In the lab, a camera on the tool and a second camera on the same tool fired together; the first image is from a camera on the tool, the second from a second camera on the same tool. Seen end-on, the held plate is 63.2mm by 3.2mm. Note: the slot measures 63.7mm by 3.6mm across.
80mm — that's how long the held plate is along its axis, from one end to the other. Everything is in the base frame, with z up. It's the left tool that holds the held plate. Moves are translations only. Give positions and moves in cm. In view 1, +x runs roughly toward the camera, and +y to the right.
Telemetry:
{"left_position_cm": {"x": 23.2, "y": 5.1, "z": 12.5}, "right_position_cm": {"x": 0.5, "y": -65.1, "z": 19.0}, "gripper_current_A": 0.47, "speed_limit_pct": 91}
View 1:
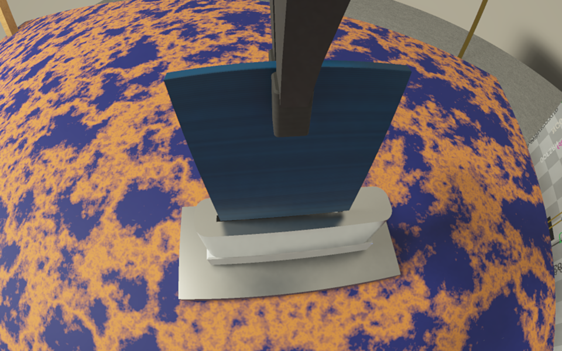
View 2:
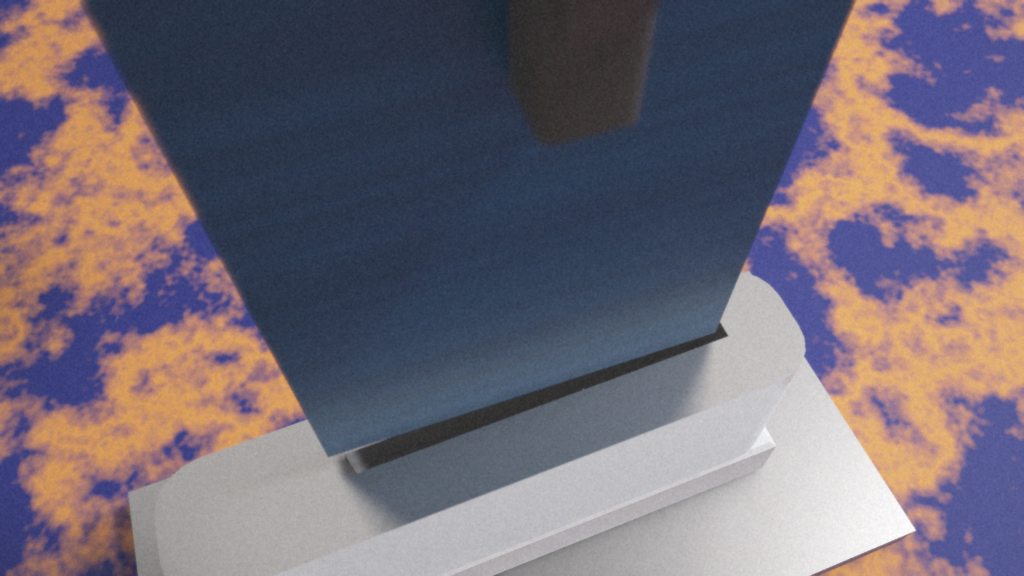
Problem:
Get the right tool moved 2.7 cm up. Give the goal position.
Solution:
{"x": 0.5, "y": -65.1, "z": 21.7}
